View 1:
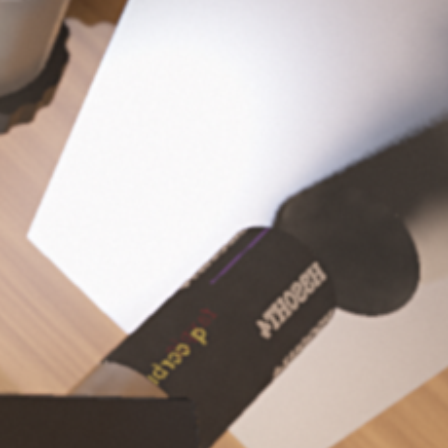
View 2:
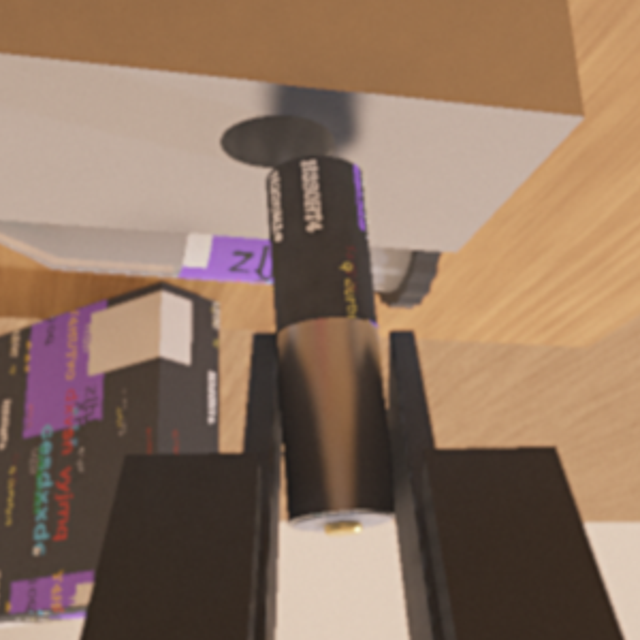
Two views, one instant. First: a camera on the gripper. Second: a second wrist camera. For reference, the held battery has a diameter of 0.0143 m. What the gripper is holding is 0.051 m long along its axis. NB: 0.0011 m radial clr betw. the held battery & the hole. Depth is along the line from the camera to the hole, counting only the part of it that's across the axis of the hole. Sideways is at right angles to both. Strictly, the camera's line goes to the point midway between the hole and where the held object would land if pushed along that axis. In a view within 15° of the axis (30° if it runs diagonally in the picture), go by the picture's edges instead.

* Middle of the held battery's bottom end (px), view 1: (281, 278)
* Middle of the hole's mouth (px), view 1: (347, 252)
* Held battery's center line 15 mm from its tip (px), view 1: (198, 361)
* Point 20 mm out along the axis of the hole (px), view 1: (236, 363)
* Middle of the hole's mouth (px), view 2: (277, 143)
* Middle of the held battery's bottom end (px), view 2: (313, 176)
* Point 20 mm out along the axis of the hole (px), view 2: (279, 272)
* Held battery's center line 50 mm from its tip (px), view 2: (342, 523)
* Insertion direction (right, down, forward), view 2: [-0.04, -0.92, 0.40]
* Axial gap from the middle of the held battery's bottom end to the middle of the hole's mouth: 3 mm
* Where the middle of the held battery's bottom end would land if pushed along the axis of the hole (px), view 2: (313, 156)
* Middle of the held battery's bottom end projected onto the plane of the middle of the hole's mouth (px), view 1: (297, 262)

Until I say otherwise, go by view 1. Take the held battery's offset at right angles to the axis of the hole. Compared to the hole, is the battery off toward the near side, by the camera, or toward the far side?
Toward the far side, 6 mm.

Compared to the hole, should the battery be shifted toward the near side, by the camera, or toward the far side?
Toward the near side, 6 mm.

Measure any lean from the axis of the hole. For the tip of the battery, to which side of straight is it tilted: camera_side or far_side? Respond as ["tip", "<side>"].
["tip", "camera_side"]

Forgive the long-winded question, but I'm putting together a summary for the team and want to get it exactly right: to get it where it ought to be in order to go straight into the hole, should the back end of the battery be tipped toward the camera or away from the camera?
Toward

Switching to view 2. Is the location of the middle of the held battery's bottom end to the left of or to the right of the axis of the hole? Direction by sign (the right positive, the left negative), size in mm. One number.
5

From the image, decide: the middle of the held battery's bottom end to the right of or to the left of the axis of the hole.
Right
